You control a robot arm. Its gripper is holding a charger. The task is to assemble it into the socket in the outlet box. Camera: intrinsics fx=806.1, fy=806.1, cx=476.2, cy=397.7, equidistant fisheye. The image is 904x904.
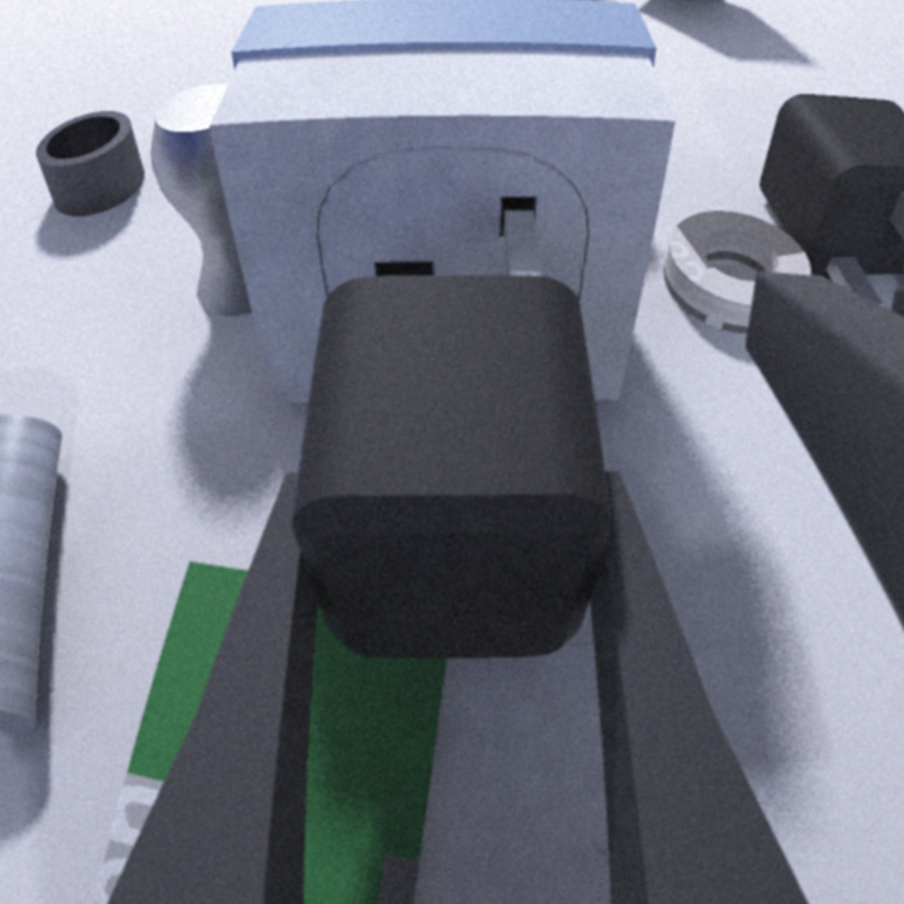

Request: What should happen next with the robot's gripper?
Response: It's lined up and straight, so guide it straight in.
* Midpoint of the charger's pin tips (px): (452, 283)
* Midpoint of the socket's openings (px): (453, 273)
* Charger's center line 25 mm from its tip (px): (452, 410)
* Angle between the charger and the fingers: 0.0°
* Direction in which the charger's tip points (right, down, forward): [-0.02, -0.76, 0.64]
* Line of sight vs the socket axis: 41.1°
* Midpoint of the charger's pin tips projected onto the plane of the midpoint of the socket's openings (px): (452, 273)
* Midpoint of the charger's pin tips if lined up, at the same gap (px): (453, 283)
